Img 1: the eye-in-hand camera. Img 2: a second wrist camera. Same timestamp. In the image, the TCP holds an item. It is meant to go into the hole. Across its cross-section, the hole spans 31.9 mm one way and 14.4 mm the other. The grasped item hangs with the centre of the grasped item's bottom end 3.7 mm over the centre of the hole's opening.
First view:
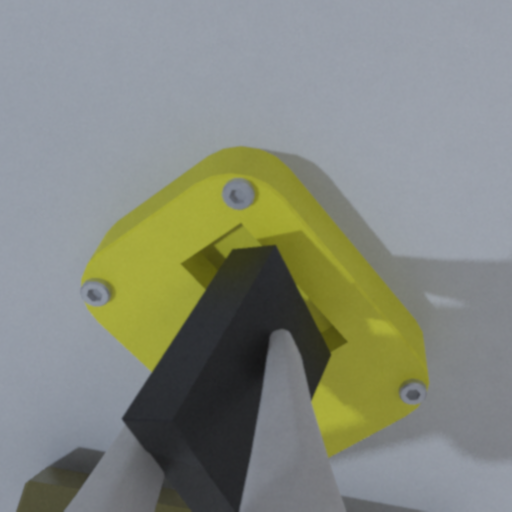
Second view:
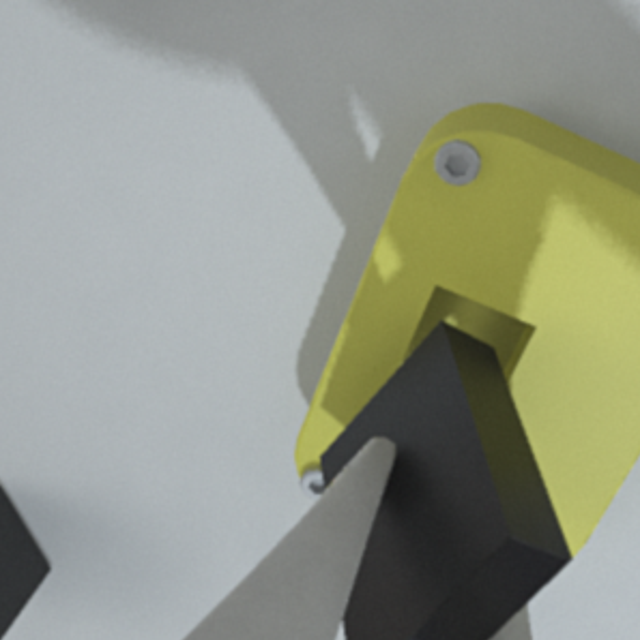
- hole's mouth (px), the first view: (266, 303)
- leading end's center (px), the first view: (284, 302)
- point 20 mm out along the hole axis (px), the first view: (253, 373)
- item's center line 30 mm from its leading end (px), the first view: (211, 439)
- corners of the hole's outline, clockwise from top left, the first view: (180, 263), (240, 222), (348, 342), (289, 376)
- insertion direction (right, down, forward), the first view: [0.01, -0.47, 0.88]
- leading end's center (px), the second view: (405, 401)
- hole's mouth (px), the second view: (442, 398)
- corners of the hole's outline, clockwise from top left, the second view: (435, 284), (537, 326), (448, 499), (355, 464)
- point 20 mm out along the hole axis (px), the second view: (418, 487)
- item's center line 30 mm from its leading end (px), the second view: (449, 575)
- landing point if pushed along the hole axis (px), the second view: (410, 386)
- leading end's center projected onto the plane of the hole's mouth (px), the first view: (286, 291)
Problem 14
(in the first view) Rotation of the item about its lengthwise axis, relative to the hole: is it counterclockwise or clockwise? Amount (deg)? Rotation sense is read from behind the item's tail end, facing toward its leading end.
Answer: clockwise, 17 deg
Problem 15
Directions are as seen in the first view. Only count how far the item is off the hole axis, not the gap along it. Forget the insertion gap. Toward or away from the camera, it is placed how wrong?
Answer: Too much toward the camera
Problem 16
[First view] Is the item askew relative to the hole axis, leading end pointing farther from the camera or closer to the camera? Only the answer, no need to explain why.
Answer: closer
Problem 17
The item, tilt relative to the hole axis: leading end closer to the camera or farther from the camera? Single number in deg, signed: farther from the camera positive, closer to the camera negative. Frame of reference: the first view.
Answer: -15
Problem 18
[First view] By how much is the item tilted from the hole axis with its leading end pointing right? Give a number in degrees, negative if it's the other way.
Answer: 15
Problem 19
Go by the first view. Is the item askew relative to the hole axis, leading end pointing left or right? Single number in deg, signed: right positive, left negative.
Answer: 15
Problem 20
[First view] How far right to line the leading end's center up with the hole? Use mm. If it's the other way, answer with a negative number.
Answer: -3.1
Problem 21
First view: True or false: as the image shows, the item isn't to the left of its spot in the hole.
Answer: True
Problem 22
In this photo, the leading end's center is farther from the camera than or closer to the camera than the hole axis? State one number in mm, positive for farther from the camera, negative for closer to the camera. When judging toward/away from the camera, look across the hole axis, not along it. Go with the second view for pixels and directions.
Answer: -0.5
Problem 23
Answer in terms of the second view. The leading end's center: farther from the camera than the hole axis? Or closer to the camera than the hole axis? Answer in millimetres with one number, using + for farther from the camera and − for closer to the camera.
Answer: -0.5
